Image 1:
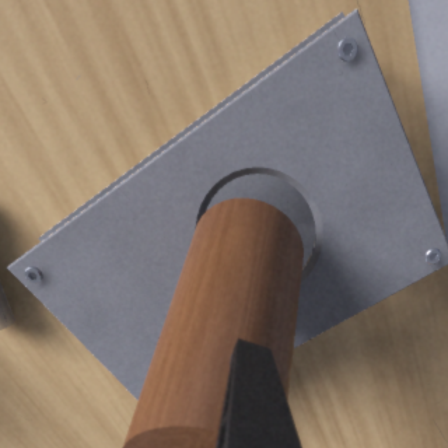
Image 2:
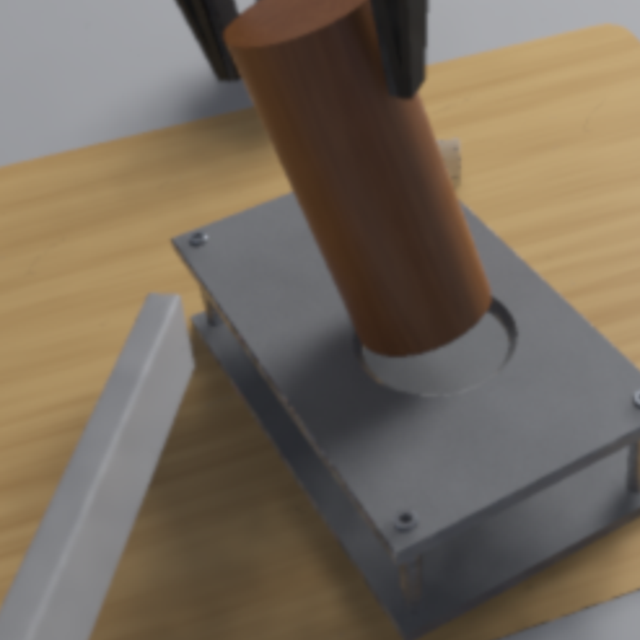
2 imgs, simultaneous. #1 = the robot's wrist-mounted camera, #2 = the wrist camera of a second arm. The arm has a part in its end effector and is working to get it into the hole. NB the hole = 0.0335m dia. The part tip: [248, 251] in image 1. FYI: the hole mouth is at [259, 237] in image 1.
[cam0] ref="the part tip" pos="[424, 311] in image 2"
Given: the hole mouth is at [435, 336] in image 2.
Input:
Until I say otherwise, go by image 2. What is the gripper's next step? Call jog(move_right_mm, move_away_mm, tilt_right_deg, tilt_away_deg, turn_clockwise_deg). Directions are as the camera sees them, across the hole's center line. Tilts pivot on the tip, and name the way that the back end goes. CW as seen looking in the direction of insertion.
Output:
jog(2.1, -3.4, 15, -8, 0)
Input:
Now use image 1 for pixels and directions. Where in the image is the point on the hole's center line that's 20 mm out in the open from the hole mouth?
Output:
[259, 262]
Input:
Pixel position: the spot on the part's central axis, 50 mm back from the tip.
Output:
[221, 379]
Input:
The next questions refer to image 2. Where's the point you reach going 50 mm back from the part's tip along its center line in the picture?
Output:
[346, 121]
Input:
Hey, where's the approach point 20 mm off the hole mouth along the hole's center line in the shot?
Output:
[430, 269]
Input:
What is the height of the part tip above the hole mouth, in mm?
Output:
4.7 mm
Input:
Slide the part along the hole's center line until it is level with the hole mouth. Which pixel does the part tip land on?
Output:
[425, 326]
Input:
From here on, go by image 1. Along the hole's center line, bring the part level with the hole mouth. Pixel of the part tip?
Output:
[249, 245]
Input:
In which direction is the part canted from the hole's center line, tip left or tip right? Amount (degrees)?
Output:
Right, 6°
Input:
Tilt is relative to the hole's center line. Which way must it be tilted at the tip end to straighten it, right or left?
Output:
left
